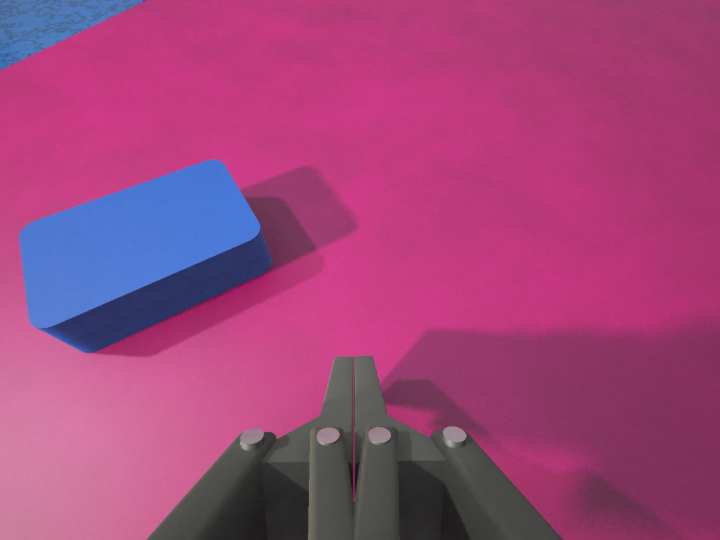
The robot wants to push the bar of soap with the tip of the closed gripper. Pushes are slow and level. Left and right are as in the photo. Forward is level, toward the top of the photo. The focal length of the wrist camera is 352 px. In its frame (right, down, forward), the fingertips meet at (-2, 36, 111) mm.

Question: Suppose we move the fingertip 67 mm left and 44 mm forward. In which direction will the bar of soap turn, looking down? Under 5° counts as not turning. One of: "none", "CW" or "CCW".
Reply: none

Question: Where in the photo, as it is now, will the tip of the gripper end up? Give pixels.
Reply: (178, 267)
